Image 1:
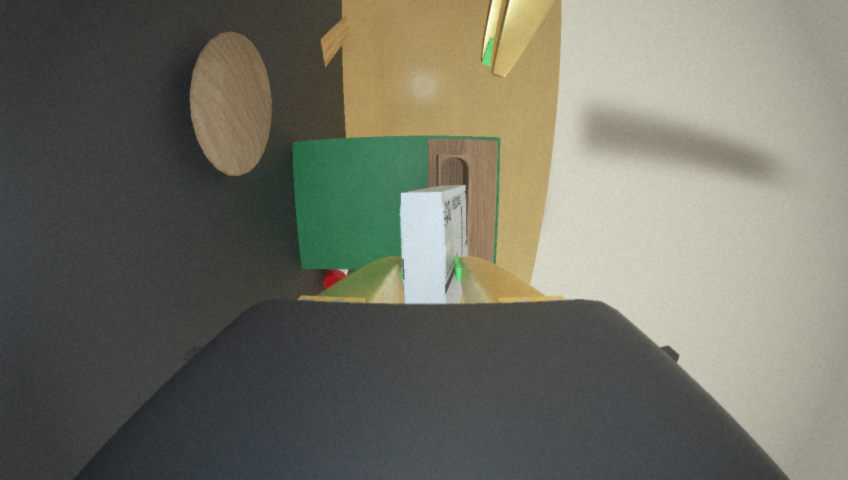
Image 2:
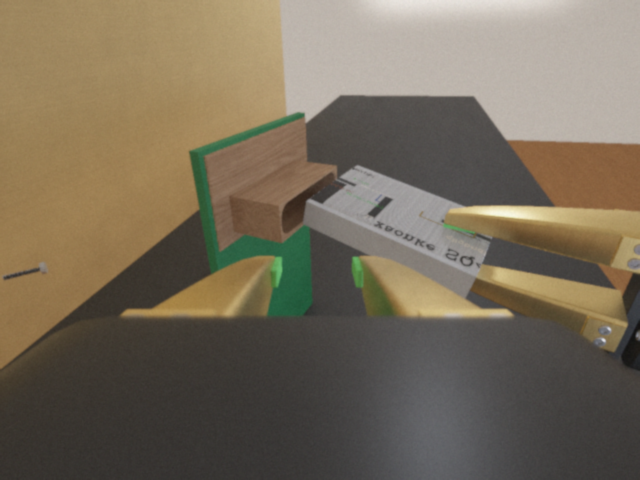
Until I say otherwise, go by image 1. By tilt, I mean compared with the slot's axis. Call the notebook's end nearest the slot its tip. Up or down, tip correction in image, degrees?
Up 3°
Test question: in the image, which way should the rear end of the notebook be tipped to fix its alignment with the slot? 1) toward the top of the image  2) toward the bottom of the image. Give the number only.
2
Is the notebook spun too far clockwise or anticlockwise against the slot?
anticlockwise
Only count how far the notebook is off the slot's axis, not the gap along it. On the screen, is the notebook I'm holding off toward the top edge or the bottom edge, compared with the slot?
bottom
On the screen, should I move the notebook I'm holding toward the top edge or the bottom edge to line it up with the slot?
top
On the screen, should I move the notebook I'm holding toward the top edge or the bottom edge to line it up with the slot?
top
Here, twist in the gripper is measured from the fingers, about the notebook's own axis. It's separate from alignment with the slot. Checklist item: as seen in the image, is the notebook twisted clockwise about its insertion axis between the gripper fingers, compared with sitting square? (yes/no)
No
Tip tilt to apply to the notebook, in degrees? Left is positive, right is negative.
+13°
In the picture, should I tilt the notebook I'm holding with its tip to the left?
Yes
